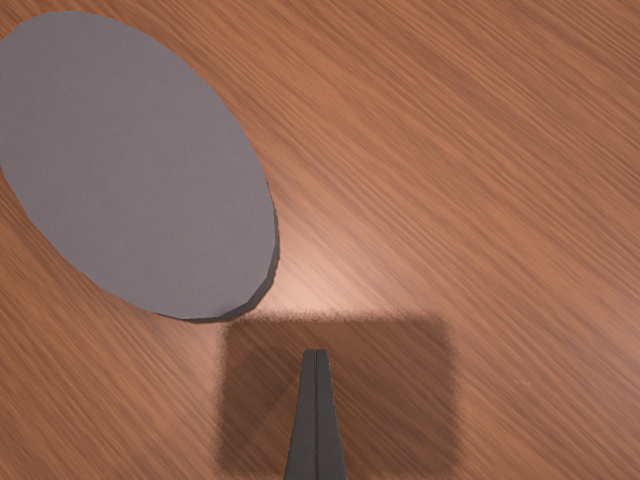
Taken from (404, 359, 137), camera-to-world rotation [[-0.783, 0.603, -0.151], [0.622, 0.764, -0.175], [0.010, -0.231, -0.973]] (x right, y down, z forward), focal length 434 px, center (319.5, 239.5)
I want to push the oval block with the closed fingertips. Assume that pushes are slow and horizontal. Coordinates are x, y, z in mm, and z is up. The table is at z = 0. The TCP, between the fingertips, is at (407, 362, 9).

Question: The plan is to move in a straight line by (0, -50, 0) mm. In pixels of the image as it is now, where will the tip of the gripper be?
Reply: (212, 225)

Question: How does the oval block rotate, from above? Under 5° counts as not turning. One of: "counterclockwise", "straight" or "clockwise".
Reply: straight

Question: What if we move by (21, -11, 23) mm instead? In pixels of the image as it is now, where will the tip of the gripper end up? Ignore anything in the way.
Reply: (215, 378)

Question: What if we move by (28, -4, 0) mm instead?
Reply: (227, 412)

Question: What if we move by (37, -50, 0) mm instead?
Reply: (111, 300)
